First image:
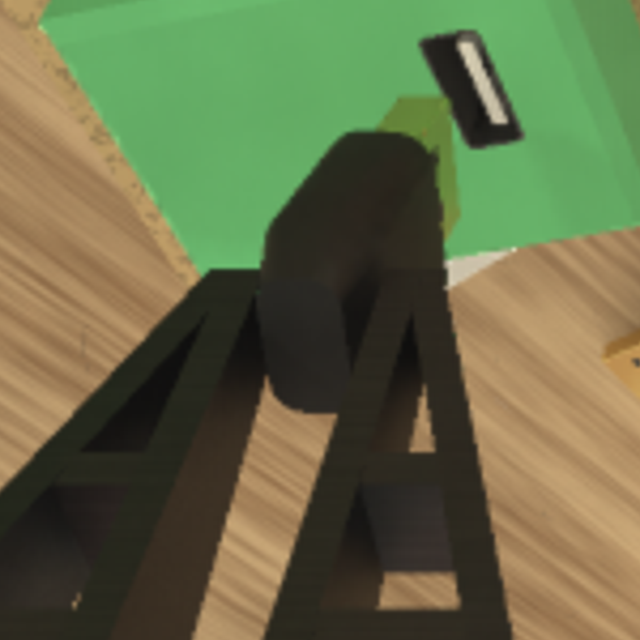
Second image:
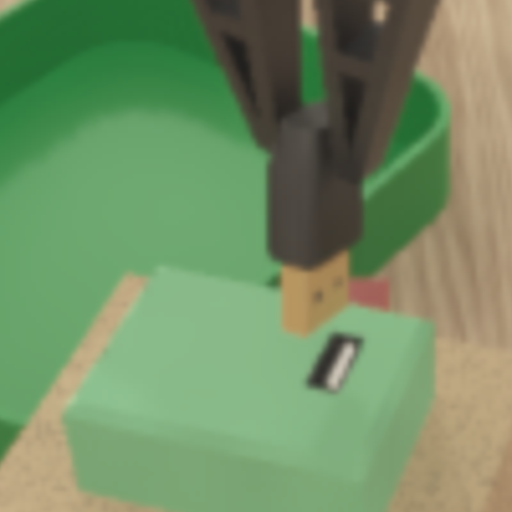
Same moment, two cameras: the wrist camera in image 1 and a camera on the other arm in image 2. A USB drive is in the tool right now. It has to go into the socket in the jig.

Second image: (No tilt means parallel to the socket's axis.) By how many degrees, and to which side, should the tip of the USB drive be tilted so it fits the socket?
4° to the right
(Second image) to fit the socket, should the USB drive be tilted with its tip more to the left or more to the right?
right
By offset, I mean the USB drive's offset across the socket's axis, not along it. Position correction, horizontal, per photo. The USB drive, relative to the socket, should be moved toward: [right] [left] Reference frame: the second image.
Right
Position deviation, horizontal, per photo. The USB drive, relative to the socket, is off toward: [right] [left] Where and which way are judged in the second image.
Left
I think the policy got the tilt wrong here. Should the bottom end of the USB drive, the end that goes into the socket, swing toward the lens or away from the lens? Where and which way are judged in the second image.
away
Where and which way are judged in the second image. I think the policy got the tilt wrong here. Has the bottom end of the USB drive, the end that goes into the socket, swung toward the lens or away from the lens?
toward
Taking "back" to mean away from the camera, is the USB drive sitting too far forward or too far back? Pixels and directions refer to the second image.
too far back
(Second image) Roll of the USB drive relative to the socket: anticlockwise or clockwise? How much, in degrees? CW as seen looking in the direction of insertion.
13 degrees clockwise
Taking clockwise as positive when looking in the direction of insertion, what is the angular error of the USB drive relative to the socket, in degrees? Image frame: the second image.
13°
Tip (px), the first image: [430, 156]
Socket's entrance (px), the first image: [472, 90]
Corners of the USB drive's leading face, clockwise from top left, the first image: [399, 94], [449, 96], [461, 217], [413, 215]
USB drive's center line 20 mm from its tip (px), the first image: [360, 263]
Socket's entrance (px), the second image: [335, 361]
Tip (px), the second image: [315, 319]
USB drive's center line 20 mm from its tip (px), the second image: [316, 198]
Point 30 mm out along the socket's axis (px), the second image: [324, 211]
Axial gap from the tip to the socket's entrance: 9 mm
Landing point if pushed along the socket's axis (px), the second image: [318, 359]
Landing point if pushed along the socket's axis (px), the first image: [446, 98]
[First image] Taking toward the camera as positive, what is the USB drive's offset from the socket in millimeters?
-2 mm
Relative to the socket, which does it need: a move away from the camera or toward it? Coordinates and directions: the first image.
toward
